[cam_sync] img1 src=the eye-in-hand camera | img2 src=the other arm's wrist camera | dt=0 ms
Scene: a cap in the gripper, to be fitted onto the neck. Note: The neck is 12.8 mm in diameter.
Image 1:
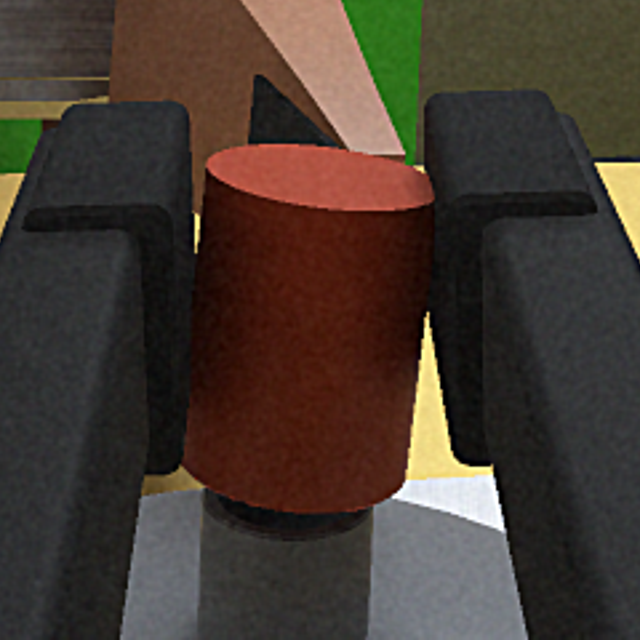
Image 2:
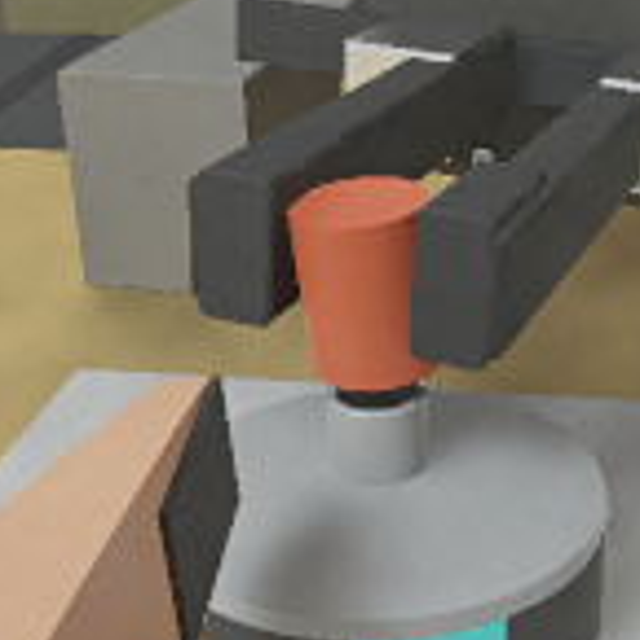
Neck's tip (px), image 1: (287, 494)
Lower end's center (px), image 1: (290, 463)
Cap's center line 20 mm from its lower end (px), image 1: (321, 194)
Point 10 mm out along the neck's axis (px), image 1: (292, 365)
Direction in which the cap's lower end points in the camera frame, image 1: [-0.11, 0.99, 0.10]
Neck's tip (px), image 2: (376, 390)
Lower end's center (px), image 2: (380, 360)
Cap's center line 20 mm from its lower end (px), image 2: (359, 213)
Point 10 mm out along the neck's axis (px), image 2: (373, 318)
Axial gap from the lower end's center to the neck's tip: 3.4 mm
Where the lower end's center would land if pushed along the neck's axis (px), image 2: (381, 384)
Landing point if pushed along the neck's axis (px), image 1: (289, 506)

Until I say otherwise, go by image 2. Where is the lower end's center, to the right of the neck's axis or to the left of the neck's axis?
Right

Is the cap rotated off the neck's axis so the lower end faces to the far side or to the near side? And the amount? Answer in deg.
Far side, 1°

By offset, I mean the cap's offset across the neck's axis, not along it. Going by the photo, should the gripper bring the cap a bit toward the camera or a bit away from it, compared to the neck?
A bit toward the camera, 1.7 mm.

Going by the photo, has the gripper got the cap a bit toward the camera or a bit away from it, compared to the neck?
A bit away from the camera, 1.7 mm.

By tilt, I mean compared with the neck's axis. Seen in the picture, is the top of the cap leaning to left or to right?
left

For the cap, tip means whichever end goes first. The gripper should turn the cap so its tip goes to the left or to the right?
So the tip goes to the left.

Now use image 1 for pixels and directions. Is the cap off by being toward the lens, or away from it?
Toward the lens, 1.8 mm.
